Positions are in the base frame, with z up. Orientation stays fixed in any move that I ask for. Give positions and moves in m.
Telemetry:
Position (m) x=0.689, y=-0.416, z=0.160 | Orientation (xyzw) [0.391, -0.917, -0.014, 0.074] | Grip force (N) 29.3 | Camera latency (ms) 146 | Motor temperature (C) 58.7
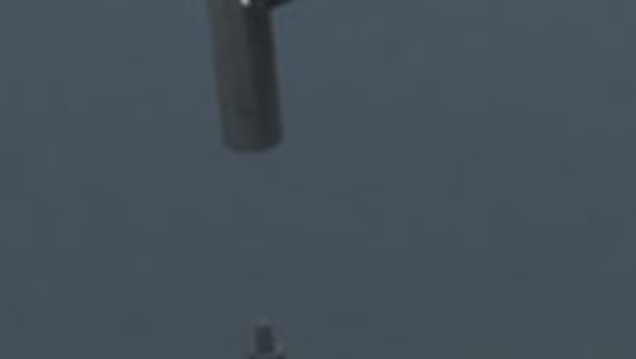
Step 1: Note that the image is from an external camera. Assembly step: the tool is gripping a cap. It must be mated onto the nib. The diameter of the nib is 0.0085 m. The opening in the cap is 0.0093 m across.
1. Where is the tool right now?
x=0.689, y=-0.416, z=0.160
